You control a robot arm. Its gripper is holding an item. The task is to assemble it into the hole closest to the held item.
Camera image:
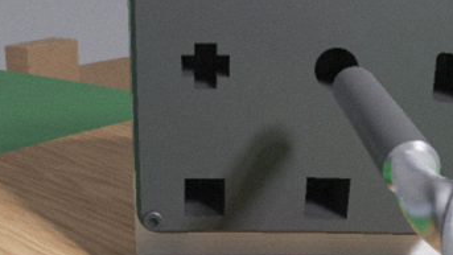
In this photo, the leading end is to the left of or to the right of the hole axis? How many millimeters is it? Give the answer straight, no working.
left, 0.8 mm

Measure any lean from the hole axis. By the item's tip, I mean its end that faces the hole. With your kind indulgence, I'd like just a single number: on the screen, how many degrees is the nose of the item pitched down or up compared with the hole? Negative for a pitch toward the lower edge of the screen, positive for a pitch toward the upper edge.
+6°

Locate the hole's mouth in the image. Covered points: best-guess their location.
(336, 69)

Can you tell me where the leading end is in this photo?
(353, 86)

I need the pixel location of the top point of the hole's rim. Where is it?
(338, 47)

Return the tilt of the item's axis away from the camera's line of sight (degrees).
22°

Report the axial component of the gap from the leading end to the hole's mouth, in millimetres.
24.8 mm

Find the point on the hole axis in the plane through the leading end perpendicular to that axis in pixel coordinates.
(356, 85)

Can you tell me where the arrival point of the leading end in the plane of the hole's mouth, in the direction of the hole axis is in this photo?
(334, 70)

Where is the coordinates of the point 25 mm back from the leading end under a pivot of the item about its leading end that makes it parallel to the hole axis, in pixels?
(378, 108)
